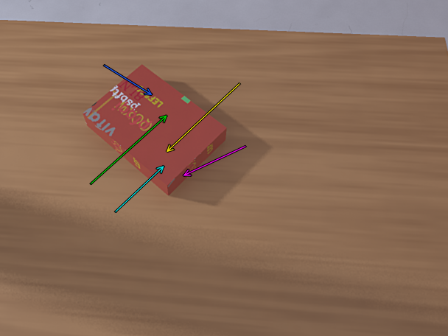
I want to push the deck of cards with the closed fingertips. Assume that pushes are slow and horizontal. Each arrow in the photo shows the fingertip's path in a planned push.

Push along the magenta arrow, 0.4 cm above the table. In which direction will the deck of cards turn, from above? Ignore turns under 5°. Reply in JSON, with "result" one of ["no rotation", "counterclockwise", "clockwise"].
{"result": "clockwise"}
